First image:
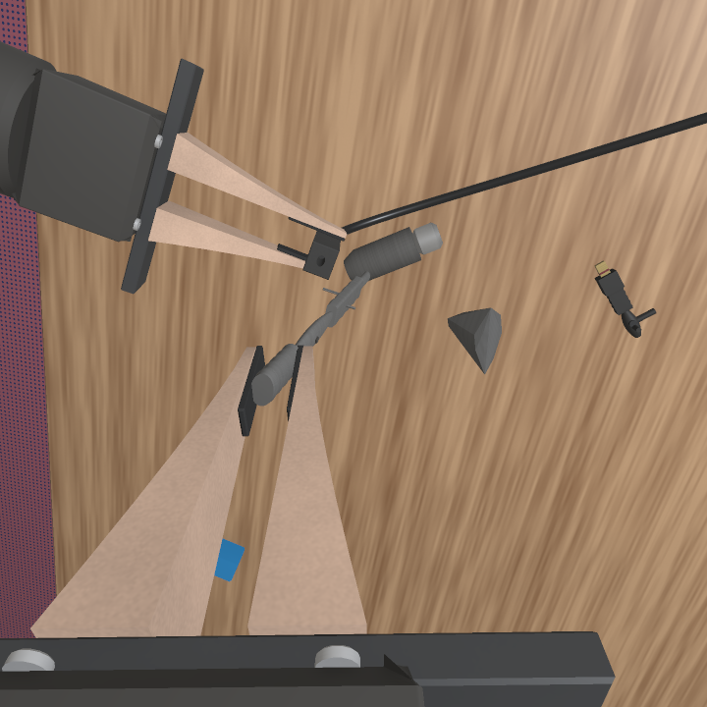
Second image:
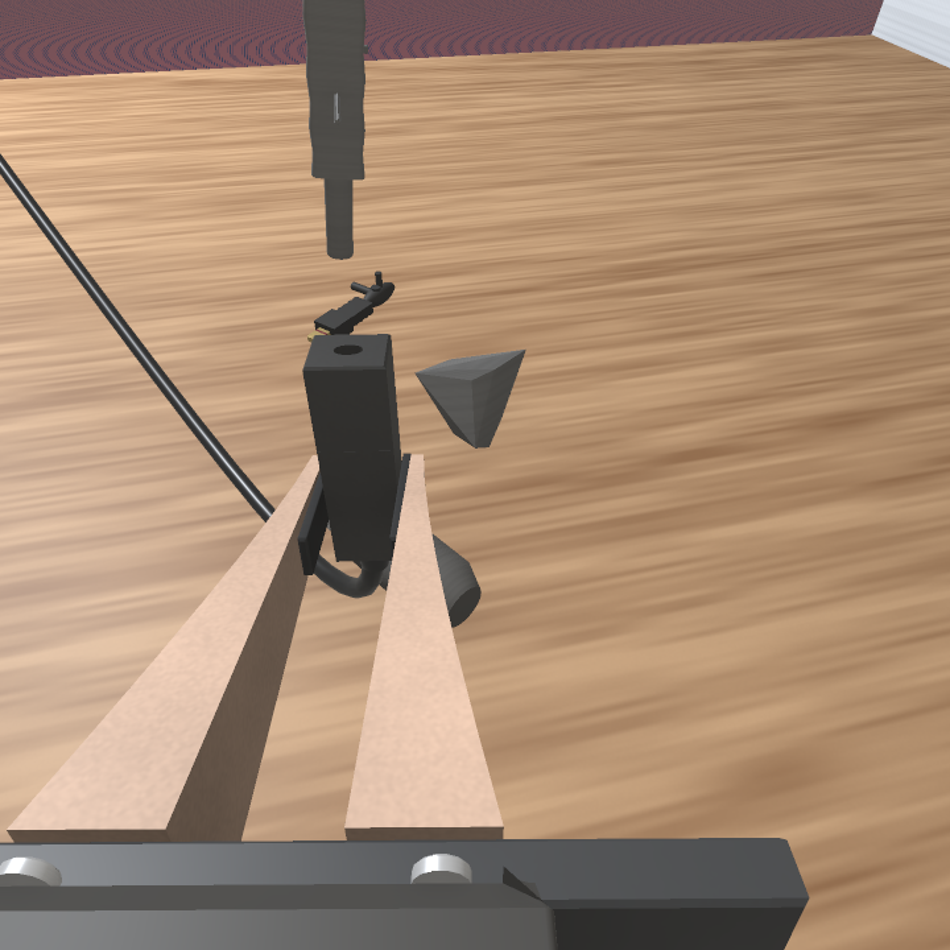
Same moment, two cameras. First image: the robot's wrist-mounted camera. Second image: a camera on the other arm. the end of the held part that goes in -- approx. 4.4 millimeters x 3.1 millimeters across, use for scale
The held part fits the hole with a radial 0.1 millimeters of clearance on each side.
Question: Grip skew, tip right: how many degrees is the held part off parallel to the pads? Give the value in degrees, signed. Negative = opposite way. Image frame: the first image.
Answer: 15
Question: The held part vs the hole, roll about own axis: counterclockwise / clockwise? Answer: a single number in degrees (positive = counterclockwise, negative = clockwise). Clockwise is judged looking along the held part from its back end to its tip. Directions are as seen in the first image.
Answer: 7
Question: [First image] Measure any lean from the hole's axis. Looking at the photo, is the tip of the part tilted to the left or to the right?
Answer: To the right.
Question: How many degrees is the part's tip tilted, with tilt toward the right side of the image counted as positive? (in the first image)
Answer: 15°
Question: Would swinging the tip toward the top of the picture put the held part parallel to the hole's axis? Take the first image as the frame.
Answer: No
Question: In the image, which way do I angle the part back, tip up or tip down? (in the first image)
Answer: Tip down
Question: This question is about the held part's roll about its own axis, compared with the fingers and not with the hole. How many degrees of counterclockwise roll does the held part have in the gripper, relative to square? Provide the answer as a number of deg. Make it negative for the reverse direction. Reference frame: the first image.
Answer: -16
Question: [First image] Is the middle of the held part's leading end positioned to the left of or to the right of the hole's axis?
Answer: Right
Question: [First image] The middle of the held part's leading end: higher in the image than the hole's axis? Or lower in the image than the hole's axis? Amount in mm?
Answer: 4 mm lower
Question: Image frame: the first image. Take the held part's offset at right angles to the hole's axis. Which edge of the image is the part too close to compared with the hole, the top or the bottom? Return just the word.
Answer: bottom
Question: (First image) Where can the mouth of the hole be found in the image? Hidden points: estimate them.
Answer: (320, 261)
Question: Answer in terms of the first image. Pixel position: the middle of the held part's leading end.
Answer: (366, 276)
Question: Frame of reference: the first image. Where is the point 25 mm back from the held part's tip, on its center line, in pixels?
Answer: (349, 295)
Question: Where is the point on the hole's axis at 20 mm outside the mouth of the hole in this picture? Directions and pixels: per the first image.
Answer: (317, 272)
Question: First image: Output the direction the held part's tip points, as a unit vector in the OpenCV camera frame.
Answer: [0.26, -0.39, 0.88]
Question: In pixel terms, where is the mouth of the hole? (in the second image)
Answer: (348, 349)
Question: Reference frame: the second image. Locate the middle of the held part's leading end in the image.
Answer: (340, 254)
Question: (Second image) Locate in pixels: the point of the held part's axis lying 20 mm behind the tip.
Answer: (337, 139)
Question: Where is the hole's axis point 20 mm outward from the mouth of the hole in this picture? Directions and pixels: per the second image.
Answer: (331, 222)
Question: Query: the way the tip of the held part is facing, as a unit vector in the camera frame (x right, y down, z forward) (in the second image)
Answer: [-0.13, 0.61, 0.78]
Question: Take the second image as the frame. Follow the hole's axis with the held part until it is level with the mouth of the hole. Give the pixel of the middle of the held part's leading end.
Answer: (345, 300)
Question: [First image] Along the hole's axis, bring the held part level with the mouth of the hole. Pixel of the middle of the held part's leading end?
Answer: (365, 271)
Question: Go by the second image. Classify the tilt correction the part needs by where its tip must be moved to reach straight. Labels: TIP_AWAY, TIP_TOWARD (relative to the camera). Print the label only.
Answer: TIP_TOWARD
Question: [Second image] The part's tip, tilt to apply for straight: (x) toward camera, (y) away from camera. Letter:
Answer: x
